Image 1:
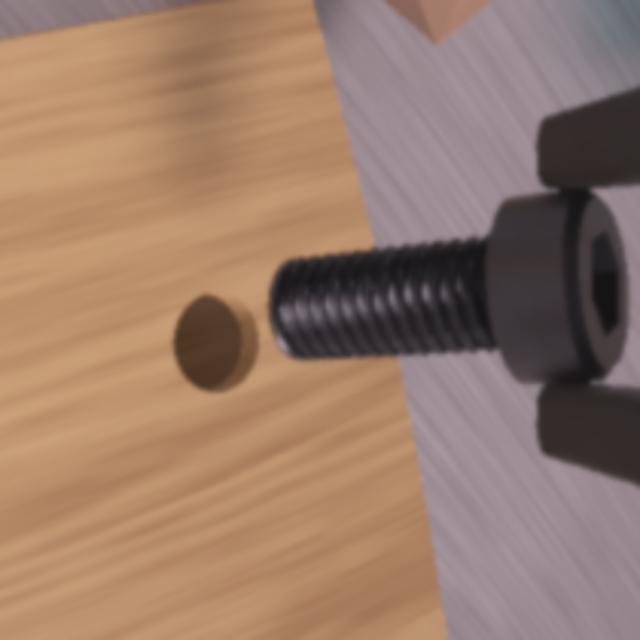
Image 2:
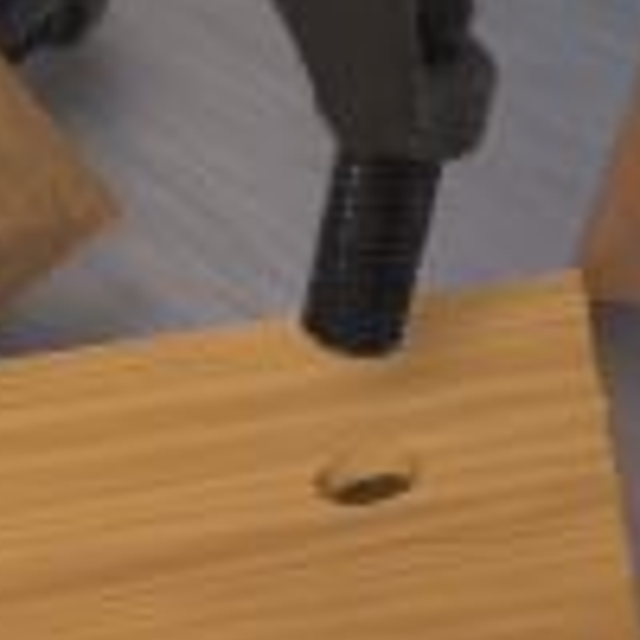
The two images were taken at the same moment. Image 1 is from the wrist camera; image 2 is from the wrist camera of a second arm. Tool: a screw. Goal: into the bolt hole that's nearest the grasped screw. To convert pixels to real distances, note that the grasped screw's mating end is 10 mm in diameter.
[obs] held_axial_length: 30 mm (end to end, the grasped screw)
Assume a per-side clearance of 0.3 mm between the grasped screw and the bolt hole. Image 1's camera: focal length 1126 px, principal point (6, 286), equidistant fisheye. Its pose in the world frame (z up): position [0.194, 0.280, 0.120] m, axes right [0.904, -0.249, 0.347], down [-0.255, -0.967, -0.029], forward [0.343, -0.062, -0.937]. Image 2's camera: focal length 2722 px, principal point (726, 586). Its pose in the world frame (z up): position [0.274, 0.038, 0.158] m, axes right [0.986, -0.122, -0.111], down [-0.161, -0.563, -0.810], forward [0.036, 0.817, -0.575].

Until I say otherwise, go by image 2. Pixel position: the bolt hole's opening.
(368, 474)

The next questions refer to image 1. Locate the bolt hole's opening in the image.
(217, 342)

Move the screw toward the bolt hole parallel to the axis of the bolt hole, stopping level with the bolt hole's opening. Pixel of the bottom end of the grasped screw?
(217, 311)

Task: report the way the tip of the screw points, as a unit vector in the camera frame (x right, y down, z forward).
[-0.67, 0.08, 0.74]

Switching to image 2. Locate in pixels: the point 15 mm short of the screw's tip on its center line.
(381, 194)

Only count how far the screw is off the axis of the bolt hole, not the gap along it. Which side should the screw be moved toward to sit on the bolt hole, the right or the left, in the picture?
left

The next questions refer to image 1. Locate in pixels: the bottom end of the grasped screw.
(294, 309)

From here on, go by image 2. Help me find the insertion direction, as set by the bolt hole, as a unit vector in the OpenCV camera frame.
[0.11, 0.81, 0.58]

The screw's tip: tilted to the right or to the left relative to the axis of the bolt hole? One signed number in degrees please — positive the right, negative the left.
-21

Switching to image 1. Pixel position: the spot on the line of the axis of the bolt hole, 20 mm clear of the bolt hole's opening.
(332, 345)

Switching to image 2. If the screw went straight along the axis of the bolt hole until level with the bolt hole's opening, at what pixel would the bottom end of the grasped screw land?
(378, 456)

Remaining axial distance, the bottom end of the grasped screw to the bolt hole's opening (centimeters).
1.40 cm

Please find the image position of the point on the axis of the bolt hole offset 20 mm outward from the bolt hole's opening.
(328, 294)

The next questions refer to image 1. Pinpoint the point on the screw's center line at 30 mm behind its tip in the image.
(603, 283)

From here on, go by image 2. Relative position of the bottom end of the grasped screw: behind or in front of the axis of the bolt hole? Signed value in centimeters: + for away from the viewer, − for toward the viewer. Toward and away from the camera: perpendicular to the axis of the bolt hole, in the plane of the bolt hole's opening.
0.30

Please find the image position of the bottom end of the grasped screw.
(350, 332)

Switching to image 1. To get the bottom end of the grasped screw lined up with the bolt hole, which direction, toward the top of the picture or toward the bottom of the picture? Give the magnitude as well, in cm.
down, 0.32 cm

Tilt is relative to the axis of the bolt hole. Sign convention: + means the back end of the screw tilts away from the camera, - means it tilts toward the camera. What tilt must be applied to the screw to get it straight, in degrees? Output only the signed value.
-22
